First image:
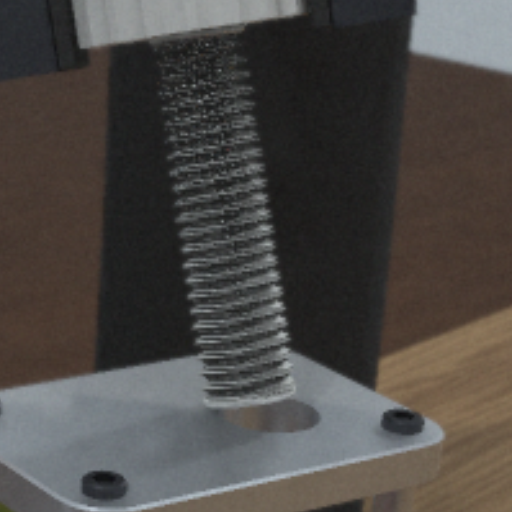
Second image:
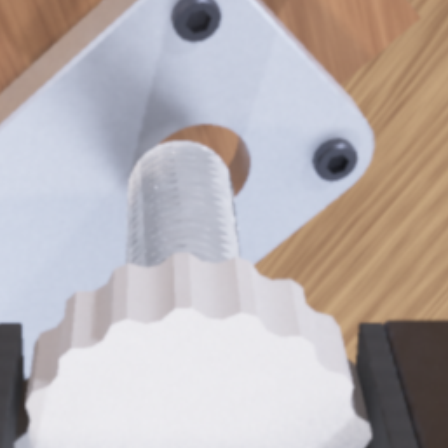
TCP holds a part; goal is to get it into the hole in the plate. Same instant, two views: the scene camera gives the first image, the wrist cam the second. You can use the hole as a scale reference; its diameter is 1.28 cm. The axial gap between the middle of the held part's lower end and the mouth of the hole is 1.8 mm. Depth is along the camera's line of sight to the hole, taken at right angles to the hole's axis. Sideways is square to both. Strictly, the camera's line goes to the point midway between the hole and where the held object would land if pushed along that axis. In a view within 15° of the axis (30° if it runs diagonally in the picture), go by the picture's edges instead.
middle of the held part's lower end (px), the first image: (250, 399)
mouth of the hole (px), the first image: (269, 413)
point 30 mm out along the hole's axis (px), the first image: (291, 180)
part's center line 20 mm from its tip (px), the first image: (227, 240)
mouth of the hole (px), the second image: (197, 172)
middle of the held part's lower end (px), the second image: (180, 187)
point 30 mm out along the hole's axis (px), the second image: (276, 339)
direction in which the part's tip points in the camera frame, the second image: [0.00, -0.50, 0.87]
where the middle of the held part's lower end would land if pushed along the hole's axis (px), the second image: (176, 178)
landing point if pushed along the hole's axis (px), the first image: (249, 412)

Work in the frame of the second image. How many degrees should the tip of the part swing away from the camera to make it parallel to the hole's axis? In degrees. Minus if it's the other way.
-16
